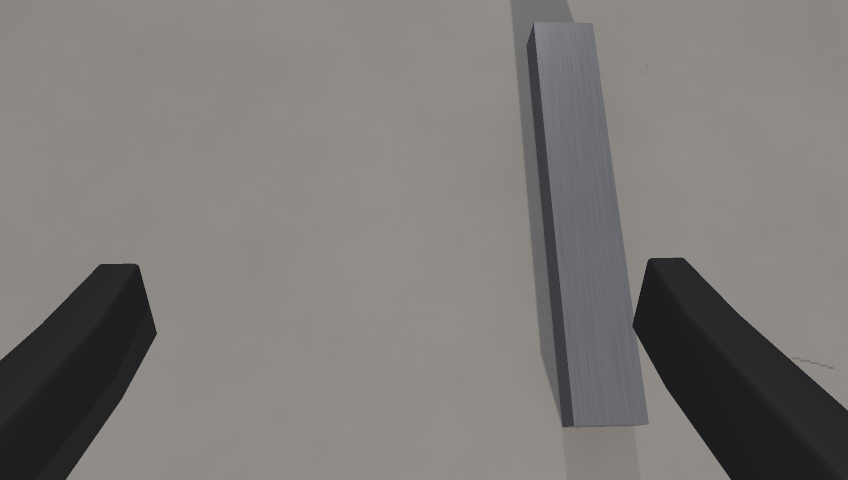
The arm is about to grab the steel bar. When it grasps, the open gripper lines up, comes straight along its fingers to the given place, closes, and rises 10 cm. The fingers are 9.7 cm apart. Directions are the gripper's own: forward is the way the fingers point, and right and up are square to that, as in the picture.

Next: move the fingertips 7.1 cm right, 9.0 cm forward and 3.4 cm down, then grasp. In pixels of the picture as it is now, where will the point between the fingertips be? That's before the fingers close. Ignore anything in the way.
(594, 226)

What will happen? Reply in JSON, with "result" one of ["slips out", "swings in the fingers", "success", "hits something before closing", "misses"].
{"result": "slips out"}

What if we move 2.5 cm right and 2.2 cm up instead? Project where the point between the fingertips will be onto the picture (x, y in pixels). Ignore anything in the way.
(534, 197)

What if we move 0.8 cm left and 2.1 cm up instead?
(354, 202)

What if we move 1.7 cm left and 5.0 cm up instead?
(284, 32)

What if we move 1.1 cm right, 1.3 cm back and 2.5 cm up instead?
(466, 218)
